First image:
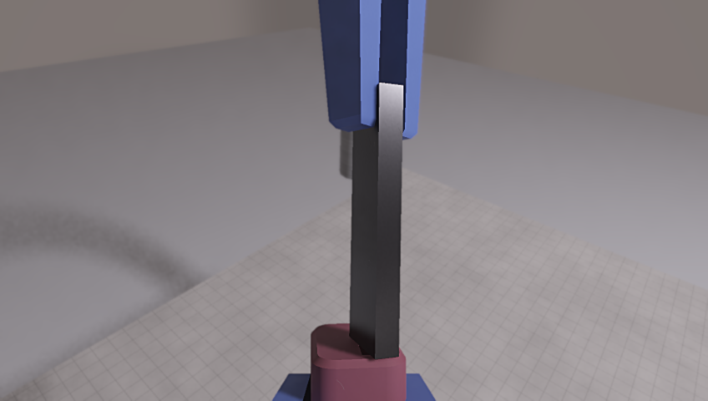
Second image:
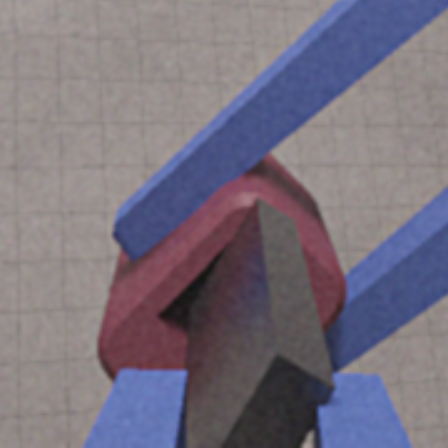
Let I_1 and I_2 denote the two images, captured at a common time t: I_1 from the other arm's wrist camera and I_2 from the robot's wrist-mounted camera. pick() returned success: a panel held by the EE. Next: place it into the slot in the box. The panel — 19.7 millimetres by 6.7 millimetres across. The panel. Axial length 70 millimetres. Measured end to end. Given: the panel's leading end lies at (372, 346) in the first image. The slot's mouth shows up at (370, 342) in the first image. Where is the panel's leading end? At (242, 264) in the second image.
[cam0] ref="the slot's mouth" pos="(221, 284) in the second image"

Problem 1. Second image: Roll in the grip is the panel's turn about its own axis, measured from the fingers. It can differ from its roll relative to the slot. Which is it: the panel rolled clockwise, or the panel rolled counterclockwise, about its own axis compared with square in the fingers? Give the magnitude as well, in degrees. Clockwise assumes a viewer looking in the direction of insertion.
30° clockwise
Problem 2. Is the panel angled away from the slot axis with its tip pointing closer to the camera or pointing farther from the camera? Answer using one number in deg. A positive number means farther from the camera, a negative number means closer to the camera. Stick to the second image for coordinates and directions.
+1
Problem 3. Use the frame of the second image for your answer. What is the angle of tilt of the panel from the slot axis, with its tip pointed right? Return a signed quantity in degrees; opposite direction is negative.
+1
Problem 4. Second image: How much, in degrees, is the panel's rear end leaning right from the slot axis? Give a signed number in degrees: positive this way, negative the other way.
-1
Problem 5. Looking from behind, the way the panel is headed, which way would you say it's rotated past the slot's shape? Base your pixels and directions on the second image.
Counterclockwise.
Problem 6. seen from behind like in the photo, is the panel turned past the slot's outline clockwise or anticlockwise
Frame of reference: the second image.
anticlockwise
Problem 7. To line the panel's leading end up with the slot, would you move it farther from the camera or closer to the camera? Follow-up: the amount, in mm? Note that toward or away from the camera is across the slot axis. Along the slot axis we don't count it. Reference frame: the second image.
3 mm farther
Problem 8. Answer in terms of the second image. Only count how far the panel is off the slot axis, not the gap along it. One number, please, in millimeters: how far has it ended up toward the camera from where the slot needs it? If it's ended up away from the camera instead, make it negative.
+3 mm
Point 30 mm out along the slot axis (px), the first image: (370, 237)
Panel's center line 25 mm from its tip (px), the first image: (373, 255)
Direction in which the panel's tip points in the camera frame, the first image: [-0.02, 1.00, -0.02]
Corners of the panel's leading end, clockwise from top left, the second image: (257, 196), (294, 219), (226, 333), (189, 309)
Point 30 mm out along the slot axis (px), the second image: (224, 354)
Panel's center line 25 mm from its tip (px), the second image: (245, 315)
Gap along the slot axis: 0 mm
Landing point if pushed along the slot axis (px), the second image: (242, 264)
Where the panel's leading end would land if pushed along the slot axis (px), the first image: (372, 347)
